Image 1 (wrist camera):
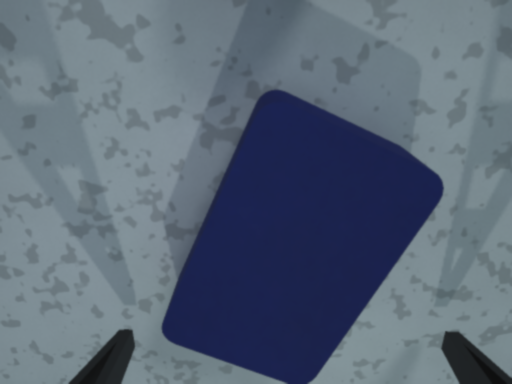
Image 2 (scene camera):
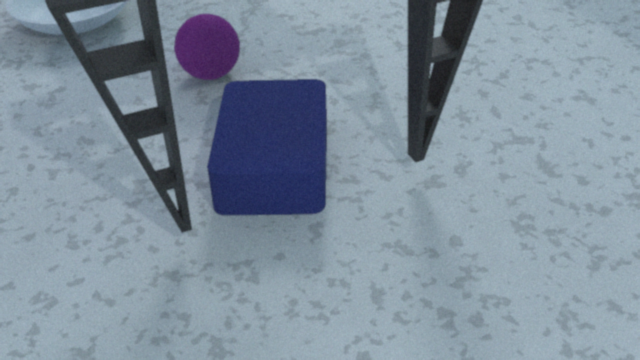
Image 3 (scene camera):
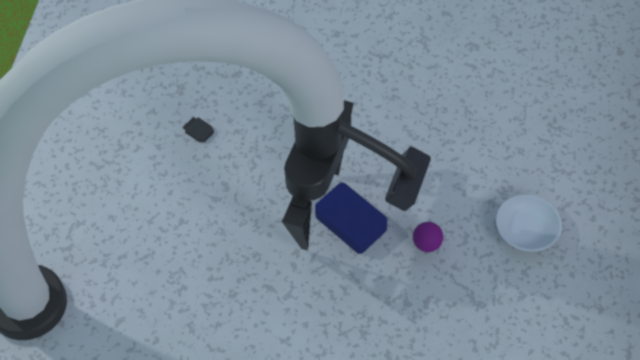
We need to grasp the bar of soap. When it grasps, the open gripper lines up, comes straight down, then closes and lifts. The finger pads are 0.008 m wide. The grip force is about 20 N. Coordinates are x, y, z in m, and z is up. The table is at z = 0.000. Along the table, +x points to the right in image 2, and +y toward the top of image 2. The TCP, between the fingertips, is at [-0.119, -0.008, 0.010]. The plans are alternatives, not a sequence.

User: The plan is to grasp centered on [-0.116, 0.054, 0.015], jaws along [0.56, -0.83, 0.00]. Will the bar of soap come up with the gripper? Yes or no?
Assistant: No

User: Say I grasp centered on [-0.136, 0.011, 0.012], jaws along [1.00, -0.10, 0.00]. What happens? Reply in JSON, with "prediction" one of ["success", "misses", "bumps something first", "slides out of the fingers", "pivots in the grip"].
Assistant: {"prediction": "success"}

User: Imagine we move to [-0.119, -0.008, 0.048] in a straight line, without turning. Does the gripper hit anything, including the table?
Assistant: No

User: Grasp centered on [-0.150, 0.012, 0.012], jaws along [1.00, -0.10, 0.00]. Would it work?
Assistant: Yes.

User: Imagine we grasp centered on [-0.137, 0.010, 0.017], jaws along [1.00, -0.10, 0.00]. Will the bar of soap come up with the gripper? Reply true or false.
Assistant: true

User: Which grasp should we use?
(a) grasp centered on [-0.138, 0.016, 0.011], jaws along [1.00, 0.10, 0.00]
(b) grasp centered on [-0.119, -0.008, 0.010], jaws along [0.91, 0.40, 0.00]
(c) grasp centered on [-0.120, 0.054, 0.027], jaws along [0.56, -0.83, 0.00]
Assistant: (a)

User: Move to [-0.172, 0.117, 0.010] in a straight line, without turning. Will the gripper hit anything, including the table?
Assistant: No.

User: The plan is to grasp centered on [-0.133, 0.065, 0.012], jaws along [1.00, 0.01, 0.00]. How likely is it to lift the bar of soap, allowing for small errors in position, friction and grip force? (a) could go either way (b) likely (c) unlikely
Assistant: a

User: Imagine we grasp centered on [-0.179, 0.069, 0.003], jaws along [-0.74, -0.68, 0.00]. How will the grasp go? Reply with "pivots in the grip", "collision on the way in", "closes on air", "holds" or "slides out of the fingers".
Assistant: closes on air

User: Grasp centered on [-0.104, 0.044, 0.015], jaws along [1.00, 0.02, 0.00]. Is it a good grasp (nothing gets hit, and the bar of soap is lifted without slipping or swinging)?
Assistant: No

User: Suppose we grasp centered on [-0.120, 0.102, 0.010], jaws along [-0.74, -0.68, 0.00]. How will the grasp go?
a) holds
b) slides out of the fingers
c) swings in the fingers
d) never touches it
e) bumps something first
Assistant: e

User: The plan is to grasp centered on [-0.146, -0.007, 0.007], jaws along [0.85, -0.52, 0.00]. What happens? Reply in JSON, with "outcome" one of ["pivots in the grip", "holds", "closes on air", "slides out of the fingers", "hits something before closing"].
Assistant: {"outcome": "slides out of the fingers"}

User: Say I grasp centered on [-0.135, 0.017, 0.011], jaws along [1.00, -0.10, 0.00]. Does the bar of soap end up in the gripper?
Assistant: Yes.

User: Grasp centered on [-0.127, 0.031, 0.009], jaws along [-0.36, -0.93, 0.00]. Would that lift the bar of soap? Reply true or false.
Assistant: true
